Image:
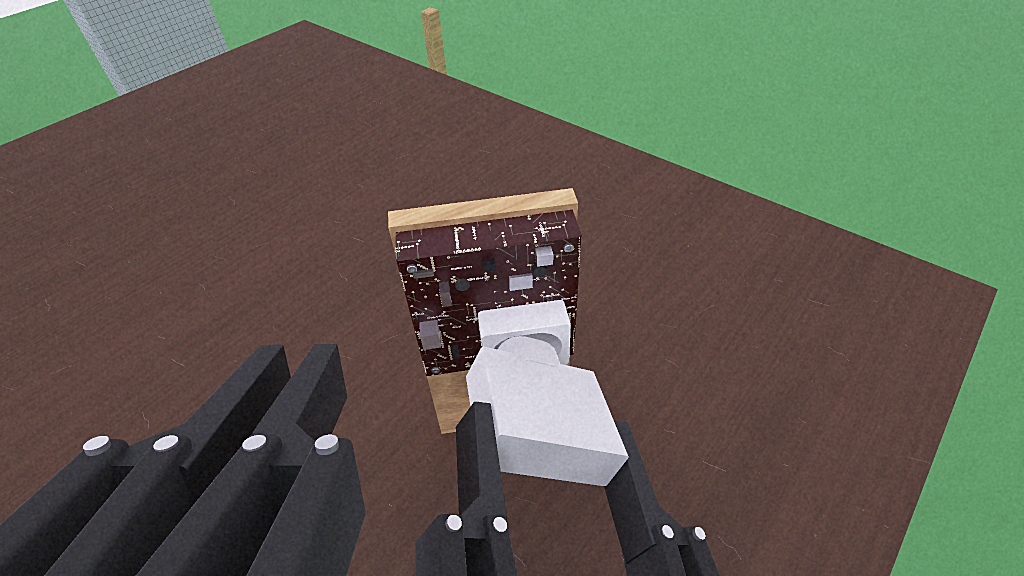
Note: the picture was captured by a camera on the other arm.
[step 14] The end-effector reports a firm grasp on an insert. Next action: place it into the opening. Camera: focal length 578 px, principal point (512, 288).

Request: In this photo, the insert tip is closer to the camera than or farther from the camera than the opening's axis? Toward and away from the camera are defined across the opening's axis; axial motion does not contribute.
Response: Closer
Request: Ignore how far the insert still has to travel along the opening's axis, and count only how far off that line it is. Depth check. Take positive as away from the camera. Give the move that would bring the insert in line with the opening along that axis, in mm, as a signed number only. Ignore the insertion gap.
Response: +2
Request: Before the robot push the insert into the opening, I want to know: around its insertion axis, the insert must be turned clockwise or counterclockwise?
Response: Counterclockwise
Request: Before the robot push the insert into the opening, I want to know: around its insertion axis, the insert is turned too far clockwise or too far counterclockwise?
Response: Too far clockwise
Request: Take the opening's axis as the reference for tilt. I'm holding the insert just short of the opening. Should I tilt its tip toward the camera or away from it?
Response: Toward the camera.
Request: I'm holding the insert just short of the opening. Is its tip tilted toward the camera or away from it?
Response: Away from the camera.
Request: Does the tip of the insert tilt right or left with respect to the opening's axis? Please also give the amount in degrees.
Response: 3° left
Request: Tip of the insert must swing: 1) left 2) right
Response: 2
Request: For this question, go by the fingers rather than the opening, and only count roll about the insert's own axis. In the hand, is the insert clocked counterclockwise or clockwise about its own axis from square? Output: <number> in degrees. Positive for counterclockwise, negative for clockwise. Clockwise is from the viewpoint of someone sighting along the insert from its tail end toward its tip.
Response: 0
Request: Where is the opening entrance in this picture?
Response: (527, 351)
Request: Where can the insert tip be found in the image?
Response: (525, 354)
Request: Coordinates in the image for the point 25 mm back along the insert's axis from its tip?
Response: (536, 394)
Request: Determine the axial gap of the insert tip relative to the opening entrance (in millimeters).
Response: 3
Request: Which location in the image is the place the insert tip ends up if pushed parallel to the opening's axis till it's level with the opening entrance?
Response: (524, 348)
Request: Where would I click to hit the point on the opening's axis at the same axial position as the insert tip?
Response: (528, 356)
